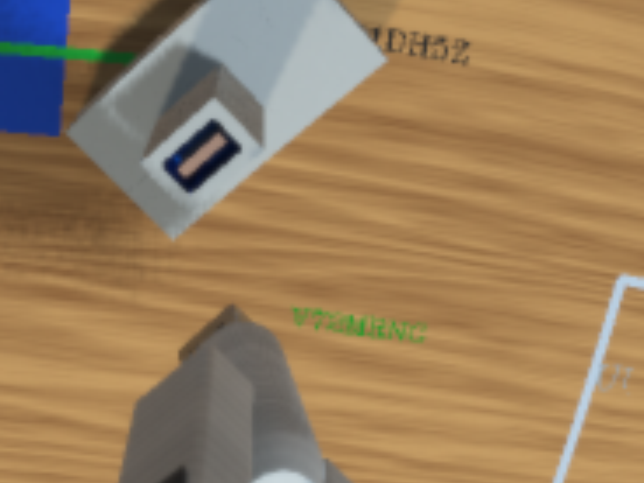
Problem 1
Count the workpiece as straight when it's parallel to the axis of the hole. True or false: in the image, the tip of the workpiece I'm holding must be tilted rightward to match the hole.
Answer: True
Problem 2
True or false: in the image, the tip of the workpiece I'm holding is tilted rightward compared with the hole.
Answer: False
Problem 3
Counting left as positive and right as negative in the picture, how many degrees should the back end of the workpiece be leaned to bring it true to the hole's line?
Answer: 9°
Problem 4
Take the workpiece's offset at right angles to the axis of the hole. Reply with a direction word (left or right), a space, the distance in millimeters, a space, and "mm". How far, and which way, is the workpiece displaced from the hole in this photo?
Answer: right 7.5 mm
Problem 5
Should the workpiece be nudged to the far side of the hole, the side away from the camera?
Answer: No
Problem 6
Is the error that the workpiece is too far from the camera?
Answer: Yes
